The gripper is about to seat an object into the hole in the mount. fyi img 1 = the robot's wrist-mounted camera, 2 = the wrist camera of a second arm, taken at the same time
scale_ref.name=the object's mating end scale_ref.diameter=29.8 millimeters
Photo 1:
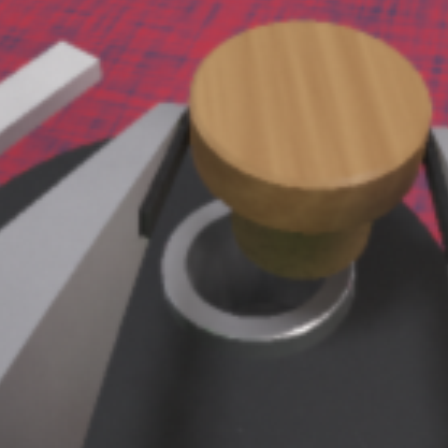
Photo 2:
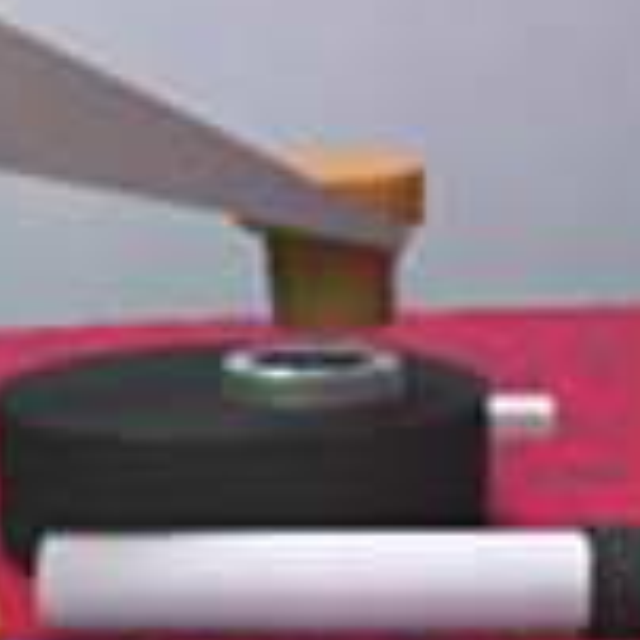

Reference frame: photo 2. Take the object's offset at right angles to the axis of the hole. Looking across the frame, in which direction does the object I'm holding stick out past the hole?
To the right.
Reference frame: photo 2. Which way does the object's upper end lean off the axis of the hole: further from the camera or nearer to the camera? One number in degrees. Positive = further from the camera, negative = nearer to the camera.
-6
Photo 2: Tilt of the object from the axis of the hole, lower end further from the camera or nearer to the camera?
Further
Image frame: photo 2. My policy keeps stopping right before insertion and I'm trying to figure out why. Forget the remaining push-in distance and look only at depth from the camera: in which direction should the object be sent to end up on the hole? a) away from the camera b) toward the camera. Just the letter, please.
a
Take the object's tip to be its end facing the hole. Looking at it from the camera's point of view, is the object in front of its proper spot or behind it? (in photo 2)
front
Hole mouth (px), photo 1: (257, 260)
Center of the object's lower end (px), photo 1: (300, 223)
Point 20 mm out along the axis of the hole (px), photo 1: (250, 193)
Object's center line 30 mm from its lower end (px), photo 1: (309, 117)
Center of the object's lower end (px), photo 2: (333, 321)
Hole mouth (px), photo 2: (310, 359)
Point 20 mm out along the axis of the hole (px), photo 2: (310, 274)
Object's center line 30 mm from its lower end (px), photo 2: (329, 190)
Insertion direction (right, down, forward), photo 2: [0.02, 0.96, 0.29]
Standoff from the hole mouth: 10.2 mm
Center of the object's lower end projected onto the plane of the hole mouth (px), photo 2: (333, 365)
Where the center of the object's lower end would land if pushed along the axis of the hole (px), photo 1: (302, 256)
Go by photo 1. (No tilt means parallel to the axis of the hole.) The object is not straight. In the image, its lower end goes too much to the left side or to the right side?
left
